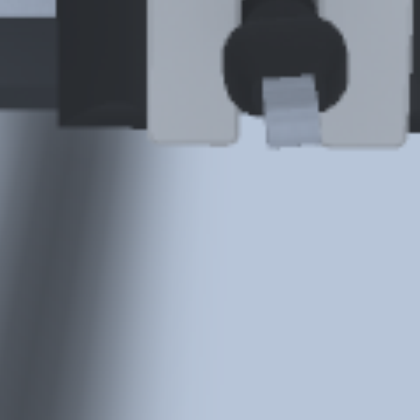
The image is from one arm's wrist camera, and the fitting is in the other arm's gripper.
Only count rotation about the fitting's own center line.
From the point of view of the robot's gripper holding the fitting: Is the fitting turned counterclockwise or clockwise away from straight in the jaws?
Clockwise
